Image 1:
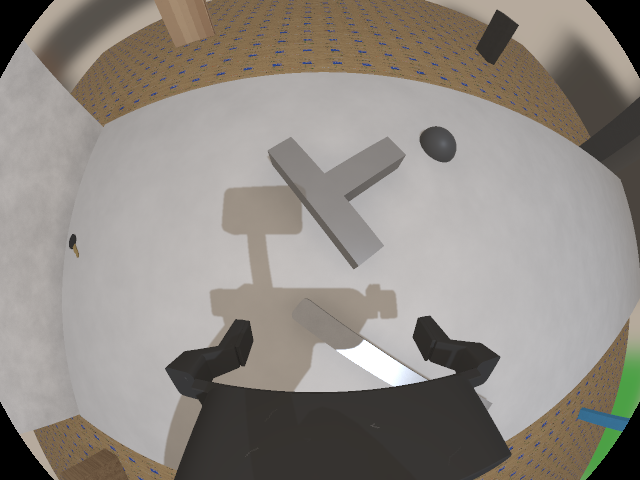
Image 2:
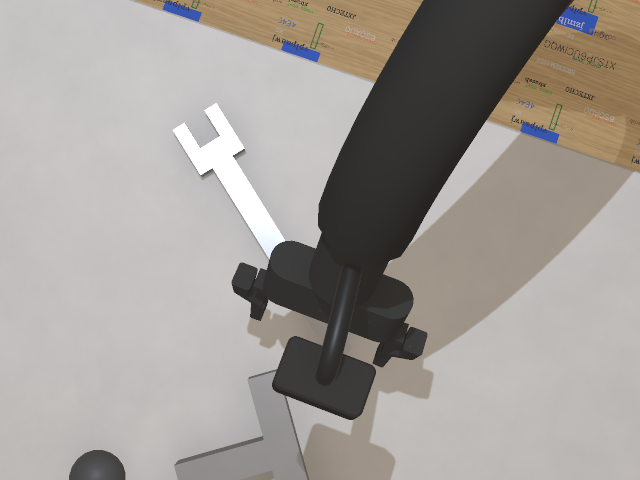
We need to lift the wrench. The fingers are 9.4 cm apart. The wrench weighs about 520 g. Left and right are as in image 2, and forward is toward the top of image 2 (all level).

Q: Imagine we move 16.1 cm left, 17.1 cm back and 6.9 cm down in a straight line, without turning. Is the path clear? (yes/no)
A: no
